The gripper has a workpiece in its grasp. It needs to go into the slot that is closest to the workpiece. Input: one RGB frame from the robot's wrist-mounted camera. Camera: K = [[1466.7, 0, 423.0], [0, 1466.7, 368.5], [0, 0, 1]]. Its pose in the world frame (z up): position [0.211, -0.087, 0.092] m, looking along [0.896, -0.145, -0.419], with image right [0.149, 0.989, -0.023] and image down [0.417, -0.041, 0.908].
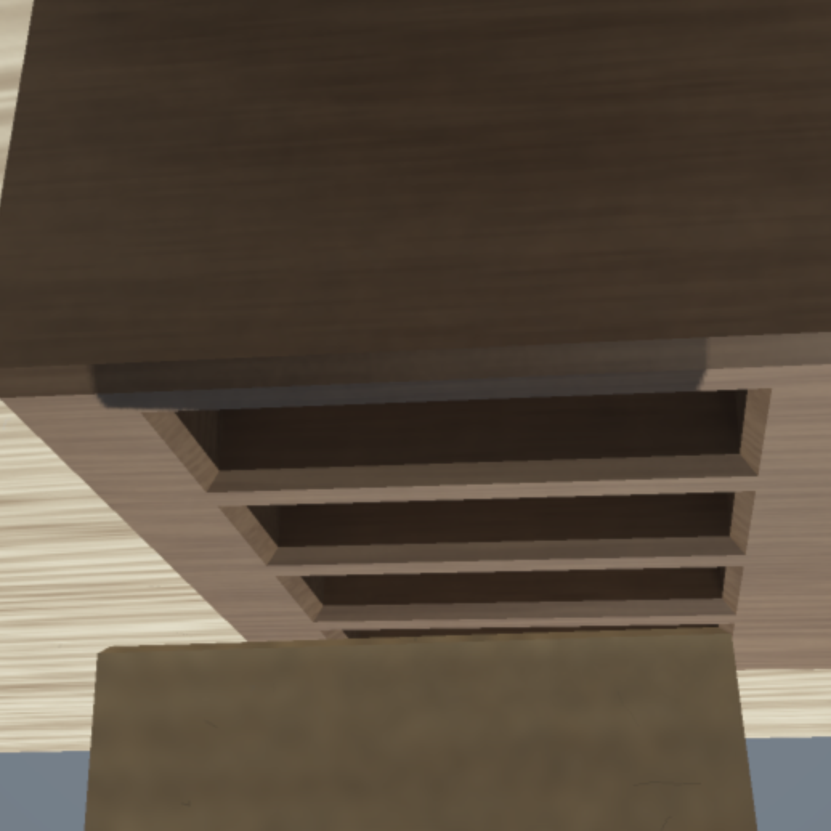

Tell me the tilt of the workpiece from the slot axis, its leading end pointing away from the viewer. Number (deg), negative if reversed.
3
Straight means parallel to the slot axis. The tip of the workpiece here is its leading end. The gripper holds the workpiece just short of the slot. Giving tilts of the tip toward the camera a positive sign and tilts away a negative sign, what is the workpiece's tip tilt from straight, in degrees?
-3°
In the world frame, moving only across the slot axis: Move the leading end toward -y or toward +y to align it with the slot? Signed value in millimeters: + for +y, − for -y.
2.8
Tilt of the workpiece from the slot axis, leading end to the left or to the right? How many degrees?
3° left
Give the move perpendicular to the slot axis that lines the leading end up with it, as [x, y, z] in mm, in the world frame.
[2.9, 2.8, 0.0]
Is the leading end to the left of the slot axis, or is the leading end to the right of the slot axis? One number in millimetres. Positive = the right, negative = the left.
-3.2
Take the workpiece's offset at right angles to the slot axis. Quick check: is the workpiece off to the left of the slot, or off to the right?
It's off to the left.
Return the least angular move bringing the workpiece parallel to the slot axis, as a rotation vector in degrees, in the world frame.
[3, 2, 0]
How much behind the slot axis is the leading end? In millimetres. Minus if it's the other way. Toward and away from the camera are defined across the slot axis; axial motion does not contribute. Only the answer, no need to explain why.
-2.5
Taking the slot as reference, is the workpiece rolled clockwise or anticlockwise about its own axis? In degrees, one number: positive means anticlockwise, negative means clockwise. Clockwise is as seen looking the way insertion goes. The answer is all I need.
-8
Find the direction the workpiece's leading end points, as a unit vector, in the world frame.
[0.04, -0.06, -1.00]
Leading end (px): (415, 663)
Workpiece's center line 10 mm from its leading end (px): (419, 800)
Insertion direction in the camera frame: [0.02, -0.91, 0.42]
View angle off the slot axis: 68°
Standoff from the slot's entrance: 18.5 mm
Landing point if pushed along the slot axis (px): (421, 433)
